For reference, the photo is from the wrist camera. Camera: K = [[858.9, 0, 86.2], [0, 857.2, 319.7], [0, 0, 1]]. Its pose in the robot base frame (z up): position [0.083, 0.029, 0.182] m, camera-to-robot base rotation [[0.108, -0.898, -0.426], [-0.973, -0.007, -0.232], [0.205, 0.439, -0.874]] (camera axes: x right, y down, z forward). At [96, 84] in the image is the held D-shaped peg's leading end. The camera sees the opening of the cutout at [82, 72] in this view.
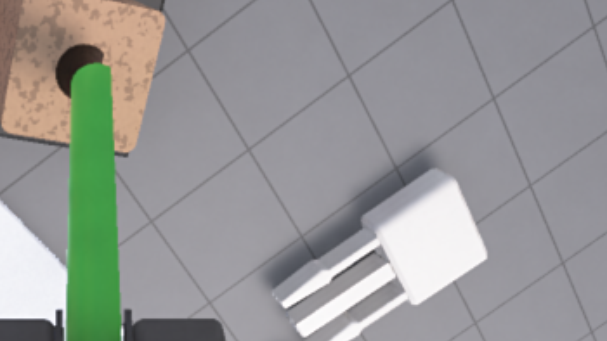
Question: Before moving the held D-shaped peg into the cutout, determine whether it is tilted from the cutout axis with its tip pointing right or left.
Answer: Right
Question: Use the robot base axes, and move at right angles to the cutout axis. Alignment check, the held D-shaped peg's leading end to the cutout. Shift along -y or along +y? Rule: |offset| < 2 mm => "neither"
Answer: neither
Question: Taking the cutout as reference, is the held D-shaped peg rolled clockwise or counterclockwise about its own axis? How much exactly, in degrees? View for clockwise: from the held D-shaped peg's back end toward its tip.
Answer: Counterclockwise, 15 degrees
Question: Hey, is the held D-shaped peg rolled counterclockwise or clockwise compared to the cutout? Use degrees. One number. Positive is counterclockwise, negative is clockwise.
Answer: 15
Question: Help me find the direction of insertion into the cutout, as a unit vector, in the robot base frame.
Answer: [0.00, 0.00, -1.00]
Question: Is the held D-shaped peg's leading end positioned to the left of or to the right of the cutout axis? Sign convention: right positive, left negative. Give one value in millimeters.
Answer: 1.2
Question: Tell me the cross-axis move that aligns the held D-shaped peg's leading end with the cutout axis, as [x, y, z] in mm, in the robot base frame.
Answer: [0.9, 1.3, 0.0]
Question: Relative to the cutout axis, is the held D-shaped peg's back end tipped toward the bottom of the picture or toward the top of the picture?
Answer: Down
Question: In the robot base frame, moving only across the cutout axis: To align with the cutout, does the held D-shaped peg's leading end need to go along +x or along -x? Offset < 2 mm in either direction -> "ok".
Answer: ok
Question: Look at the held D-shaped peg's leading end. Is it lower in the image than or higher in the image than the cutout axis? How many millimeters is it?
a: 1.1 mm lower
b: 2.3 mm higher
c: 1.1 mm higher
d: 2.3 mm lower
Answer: a
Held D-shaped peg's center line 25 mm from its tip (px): [98, 182]
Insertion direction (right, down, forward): [-0.21, -0.44, 0.87]
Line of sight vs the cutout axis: 16 degrees
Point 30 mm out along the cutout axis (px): [131, 117]
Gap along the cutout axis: 4.3 mm
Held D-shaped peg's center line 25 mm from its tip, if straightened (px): [138, 124]
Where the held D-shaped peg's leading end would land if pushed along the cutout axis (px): [90, 79]
